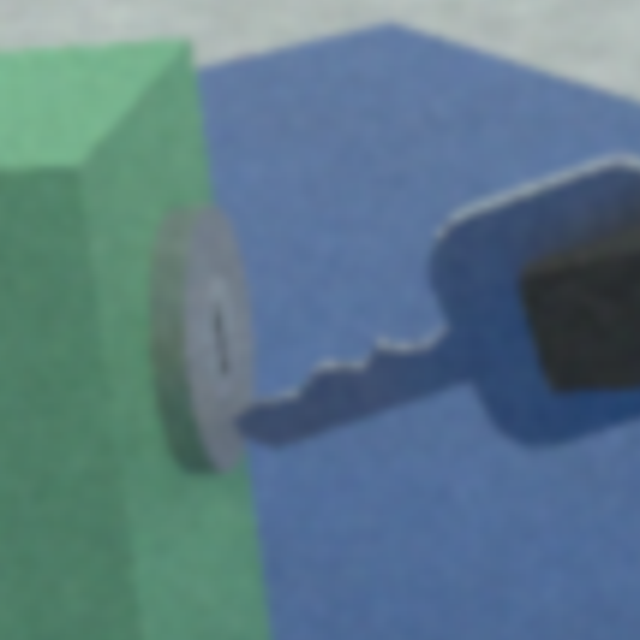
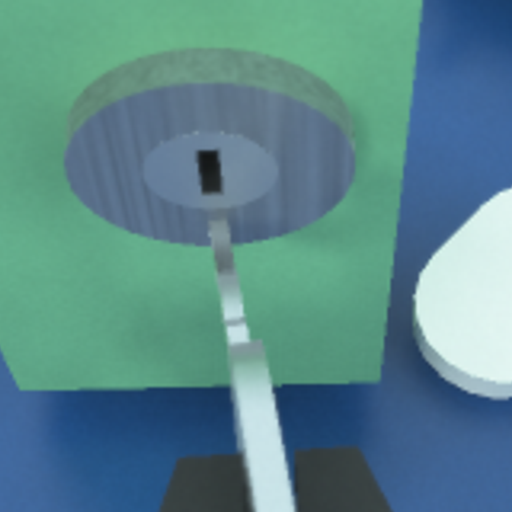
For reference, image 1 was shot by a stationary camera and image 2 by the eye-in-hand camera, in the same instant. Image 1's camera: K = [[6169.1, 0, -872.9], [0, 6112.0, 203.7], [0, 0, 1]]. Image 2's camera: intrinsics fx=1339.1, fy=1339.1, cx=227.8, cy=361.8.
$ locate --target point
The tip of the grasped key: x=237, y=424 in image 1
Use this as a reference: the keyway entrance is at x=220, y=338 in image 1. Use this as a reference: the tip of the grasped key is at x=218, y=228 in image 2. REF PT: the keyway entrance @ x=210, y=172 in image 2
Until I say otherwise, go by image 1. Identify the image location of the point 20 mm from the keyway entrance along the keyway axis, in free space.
x=404, y=329

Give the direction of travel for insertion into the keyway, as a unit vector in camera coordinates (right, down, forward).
[-0.91, 0.06, 0.41]

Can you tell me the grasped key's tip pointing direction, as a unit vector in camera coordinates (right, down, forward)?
[-0.88, 0.35, 0.33]

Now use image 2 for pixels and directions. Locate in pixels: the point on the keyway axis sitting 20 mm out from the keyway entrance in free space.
x=209, y=349

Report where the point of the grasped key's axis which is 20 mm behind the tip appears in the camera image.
x=241, y=367

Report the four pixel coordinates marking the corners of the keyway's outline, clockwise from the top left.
x=195, y=149, x=218, y=149, x=223, y=193, x=201, y=194

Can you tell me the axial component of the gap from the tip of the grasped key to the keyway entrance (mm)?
0.5 mm

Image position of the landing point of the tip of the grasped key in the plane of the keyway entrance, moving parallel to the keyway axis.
x=218, y=223

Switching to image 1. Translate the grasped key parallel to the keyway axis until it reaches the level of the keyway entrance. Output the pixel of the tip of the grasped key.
x=232, y=424

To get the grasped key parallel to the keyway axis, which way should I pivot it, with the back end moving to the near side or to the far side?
Near side

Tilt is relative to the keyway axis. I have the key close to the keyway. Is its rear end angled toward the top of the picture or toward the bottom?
Top

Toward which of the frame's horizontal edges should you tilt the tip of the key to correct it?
Toward the top edge

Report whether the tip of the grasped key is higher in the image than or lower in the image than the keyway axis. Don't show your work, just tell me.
Lower

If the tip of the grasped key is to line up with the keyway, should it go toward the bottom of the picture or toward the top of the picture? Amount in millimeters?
Up, 9.5 mm

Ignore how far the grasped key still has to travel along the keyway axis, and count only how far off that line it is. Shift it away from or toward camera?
Toward

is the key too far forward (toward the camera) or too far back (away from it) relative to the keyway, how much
too far back, 3.2 mm

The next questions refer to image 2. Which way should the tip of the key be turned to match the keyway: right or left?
Right
